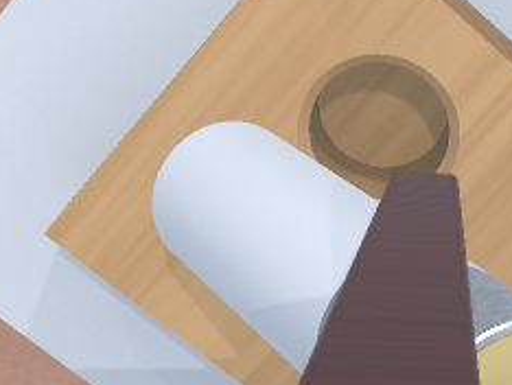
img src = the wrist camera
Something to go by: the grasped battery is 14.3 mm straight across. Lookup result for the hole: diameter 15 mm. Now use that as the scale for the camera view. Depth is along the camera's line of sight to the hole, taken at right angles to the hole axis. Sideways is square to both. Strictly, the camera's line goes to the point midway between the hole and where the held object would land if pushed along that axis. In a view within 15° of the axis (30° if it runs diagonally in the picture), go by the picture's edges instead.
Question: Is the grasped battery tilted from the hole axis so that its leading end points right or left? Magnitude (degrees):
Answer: Left, 28.7 degrees
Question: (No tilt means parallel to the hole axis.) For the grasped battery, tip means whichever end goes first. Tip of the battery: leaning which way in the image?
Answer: Left
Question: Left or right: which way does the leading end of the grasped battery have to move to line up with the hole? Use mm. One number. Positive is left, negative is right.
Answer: -12.2
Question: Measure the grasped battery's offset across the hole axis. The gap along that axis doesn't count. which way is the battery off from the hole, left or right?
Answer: left
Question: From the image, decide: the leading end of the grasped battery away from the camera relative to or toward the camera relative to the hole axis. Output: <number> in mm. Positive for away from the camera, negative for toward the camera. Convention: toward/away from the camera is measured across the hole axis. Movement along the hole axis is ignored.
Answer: 4.8
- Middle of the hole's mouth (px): [378, 134]
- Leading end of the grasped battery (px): [226, 195]
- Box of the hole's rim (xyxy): [308, 64, 449, 201]
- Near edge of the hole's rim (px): [401, 68]
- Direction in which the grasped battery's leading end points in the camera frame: [-0.53, -0.34, 0.78]
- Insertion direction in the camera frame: [-0.04, -0.35, 0.94]
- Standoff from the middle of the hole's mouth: 20.3 mm
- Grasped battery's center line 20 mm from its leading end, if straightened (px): [188, 271]
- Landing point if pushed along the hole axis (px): [254, 138]
